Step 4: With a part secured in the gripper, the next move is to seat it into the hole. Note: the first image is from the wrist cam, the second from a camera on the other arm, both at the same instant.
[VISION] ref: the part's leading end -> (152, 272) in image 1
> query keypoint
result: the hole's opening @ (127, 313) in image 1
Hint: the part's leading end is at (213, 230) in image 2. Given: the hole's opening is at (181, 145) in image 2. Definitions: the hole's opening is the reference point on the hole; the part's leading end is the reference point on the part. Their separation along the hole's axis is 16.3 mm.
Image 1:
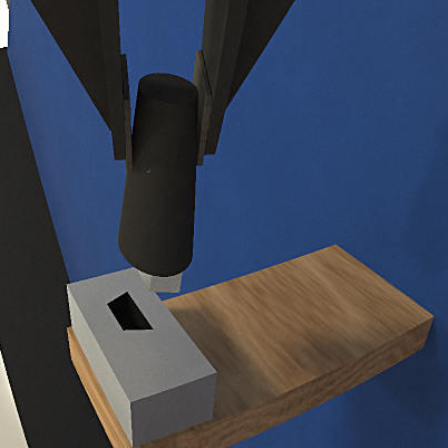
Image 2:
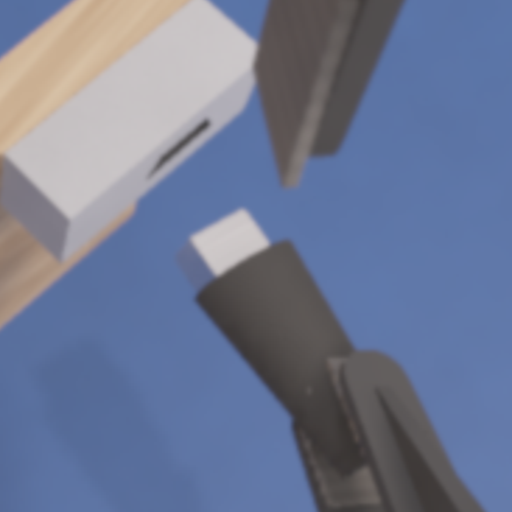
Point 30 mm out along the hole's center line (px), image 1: (122, 222)
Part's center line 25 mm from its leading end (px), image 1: (159, 197)
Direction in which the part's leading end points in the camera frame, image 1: [-0.01, 0.81, 0.58]
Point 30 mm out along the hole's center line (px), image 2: (292, 248)
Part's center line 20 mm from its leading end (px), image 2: (271, 312)
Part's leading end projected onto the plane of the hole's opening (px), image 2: (155, 175)
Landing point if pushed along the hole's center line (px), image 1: (153, 320)
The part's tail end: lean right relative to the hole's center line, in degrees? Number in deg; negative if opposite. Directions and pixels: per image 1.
4
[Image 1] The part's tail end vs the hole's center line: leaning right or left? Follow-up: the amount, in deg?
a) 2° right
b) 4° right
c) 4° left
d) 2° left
b
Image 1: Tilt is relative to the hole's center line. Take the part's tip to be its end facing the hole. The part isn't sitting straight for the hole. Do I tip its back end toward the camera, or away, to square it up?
Away
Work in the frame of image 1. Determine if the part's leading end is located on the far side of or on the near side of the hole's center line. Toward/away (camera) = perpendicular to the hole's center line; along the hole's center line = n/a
Near side
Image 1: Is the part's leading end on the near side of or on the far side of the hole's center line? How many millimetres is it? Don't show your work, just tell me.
Near side, 3.7 mm
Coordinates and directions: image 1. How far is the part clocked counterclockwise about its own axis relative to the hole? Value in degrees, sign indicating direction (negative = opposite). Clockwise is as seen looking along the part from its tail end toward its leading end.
0
